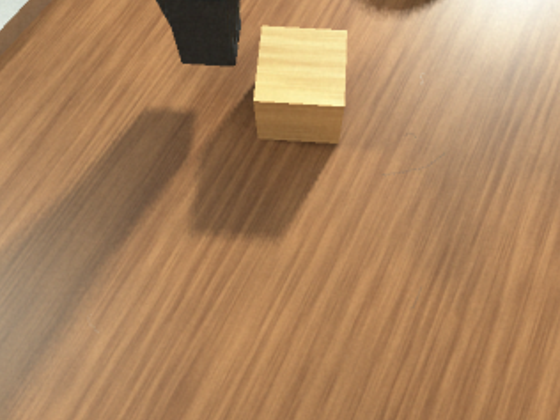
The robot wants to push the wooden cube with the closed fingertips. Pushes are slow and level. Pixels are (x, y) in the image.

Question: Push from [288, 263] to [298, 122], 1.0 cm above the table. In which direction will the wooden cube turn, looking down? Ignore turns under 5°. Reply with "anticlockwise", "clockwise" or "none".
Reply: none

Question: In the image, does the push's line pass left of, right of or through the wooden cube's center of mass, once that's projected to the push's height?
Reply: Through it

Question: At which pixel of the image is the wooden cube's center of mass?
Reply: [301, 86]

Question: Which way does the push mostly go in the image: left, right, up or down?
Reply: up
